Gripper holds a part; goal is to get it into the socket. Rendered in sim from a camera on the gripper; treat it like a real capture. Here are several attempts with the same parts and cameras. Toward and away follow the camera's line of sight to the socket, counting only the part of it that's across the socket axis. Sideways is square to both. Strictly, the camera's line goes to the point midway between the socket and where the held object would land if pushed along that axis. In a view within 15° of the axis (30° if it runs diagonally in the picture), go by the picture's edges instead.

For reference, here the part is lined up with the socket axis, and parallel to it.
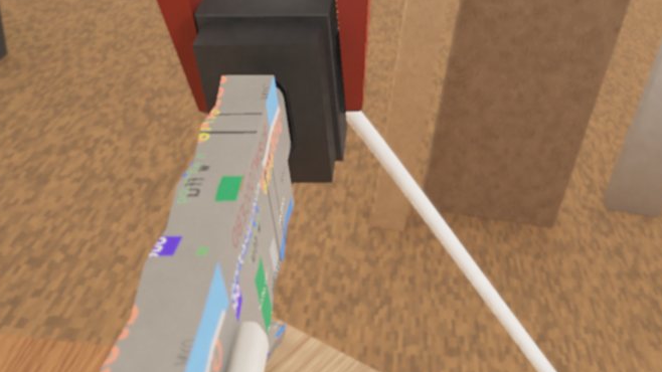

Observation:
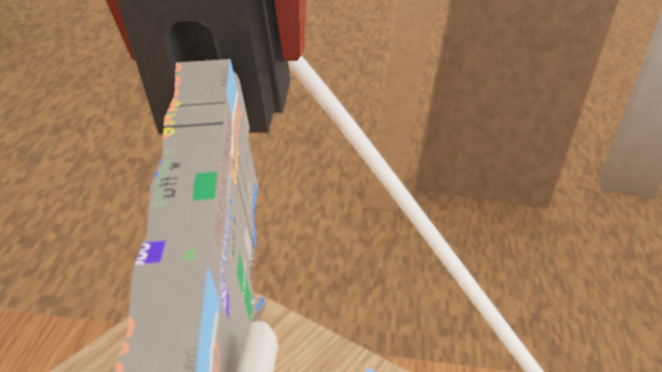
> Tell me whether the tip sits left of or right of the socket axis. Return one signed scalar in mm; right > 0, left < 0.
7
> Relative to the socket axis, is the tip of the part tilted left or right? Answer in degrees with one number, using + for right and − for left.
-7
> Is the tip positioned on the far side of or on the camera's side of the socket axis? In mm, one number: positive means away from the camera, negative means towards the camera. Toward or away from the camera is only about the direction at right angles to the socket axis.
2
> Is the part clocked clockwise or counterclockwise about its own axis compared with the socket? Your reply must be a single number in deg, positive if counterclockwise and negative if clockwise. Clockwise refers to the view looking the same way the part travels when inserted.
0
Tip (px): (223, 102)
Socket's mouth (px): (196, 64)
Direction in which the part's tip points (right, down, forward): [-0.14, -0.71, 0.69]
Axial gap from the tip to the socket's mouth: 5 mm

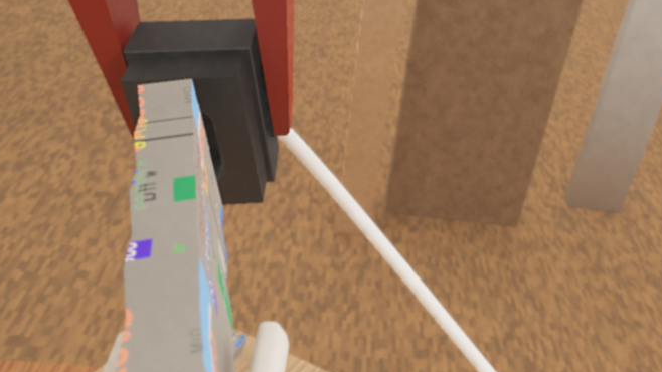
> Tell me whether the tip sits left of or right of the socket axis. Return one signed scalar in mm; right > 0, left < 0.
-4
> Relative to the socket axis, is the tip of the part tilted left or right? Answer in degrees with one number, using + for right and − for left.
-9
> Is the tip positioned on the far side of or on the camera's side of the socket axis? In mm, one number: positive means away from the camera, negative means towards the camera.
-8
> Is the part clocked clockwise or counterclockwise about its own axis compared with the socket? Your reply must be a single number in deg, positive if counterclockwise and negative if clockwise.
0
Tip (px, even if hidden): (183, 127)
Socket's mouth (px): (197, 146)
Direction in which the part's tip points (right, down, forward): [-0.27, -0.63, 0.73]
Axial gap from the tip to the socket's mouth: 7 mm

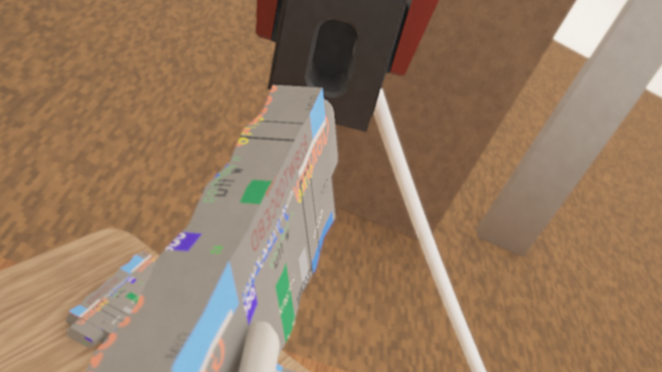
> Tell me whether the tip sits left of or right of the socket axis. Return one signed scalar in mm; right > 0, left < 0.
-1
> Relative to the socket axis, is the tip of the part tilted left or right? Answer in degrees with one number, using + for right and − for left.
9
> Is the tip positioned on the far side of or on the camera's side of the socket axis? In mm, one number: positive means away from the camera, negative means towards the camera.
7
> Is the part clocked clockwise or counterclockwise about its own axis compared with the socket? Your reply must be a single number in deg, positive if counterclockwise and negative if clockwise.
17
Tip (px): (317, 132)
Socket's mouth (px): (332, 59)
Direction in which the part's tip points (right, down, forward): [0.11, -0.62, 0.77]
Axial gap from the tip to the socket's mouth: 19 mm
